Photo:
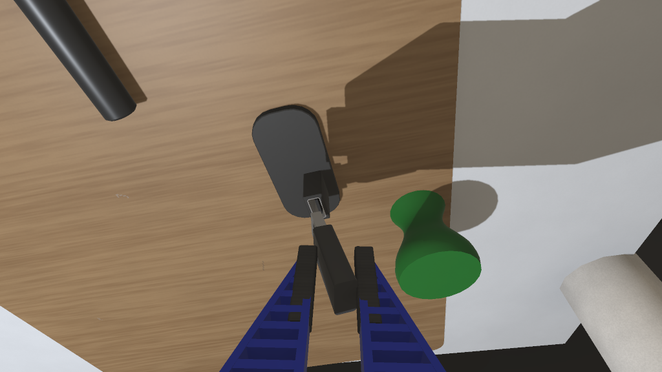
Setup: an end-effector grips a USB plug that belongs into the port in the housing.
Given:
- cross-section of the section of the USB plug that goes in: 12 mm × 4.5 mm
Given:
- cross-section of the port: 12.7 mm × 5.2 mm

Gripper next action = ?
Tilt the USB plug's back end 13° left and 9° away from the camera, pivoting on its tip. Turn it 14° counterclockwise, as seen from its back end. Move the USB plug 1.2 mm away from the camera. Then push it straight in.
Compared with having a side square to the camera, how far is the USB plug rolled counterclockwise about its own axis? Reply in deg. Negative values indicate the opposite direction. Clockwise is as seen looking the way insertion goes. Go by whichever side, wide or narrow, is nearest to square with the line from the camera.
-15
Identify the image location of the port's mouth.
(316, 208)
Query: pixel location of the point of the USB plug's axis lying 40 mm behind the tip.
(342, 290)
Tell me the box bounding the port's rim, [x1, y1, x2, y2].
[307, 197, 325, 218]
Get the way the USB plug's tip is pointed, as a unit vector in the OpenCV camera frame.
[-0.27, -0.50, 0.82]
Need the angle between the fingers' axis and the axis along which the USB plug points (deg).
17°
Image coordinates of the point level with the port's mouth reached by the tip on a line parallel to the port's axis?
(315, 206)
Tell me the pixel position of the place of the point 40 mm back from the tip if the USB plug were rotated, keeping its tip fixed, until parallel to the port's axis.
(317, 304)
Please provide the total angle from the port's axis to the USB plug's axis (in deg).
16°
